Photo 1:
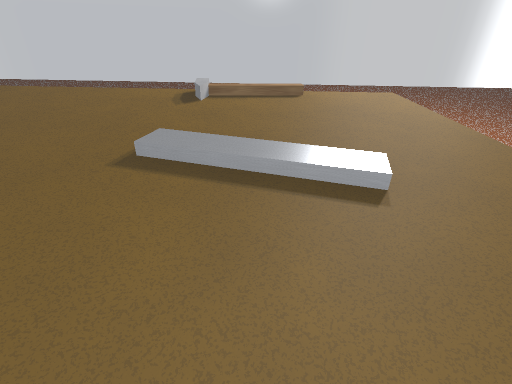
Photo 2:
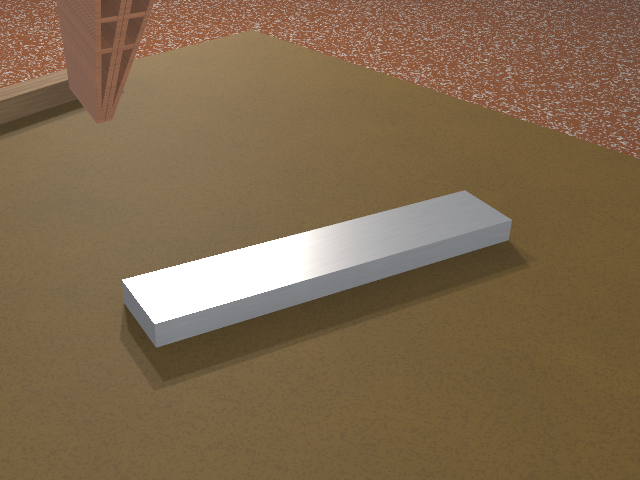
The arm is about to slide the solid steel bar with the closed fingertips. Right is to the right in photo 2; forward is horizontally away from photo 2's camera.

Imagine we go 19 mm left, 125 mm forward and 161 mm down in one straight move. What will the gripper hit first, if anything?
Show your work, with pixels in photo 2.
Path of the gripper's tip: (90, 104) to (136, 309)
Height above the table: 157 mm to -4 mm
After 180 mm, a finger hits the solid steel bar at (142, 306).
Answer: The solid steel bar
